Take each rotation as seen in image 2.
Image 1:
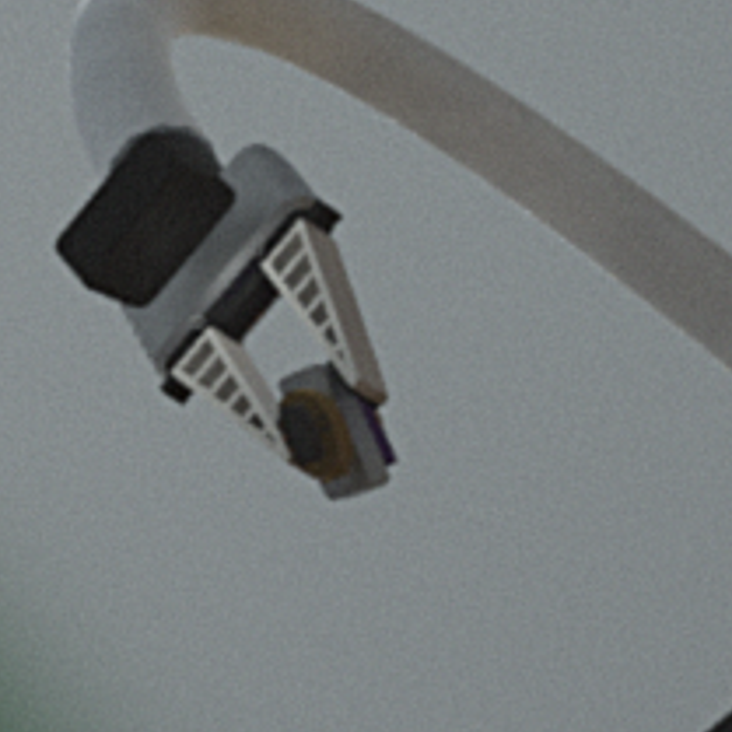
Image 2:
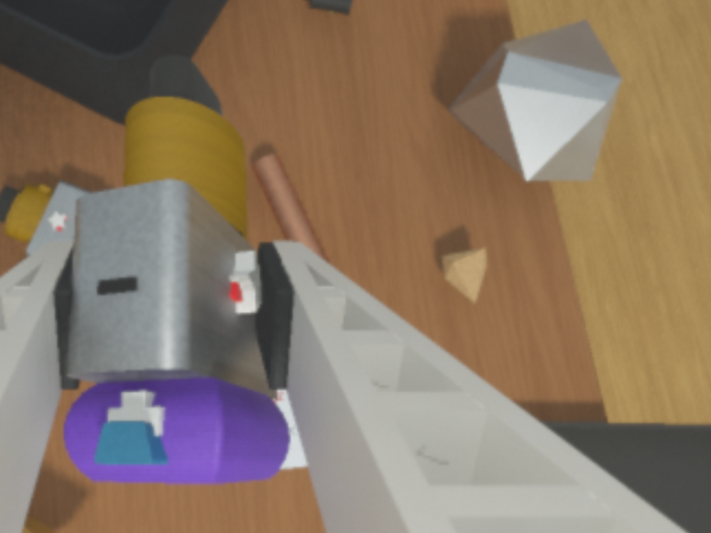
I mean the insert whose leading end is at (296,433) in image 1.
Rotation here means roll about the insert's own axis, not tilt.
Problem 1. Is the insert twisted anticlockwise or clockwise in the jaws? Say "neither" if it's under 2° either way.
Anticlockwise
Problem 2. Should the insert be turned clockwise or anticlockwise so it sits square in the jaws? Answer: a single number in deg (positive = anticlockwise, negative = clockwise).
-24.5
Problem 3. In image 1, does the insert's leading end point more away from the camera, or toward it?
Toward
